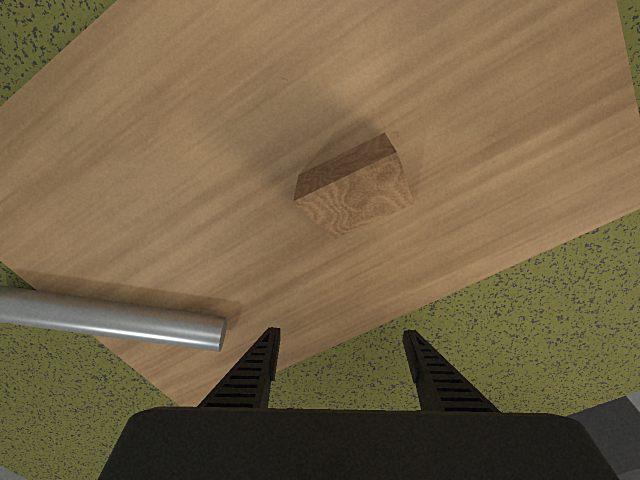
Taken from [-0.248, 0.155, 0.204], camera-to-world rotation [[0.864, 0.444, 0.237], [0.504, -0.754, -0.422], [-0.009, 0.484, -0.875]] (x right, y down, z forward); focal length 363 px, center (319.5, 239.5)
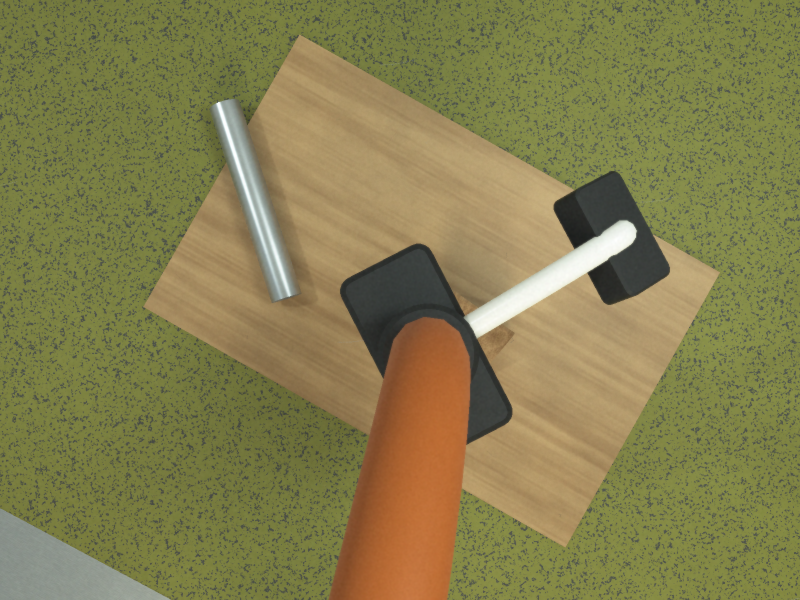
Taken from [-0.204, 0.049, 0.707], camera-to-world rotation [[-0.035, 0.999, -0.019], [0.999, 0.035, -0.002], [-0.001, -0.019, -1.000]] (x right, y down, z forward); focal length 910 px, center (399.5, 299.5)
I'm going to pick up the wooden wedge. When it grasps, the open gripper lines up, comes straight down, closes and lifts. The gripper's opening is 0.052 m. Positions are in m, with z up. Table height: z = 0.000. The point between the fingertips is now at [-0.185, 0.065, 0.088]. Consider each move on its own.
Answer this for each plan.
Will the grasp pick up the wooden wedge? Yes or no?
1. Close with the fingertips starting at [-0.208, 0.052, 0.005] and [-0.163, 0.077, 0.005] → No
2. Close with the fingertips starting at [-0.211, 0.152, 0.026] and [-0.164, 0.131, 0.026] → No
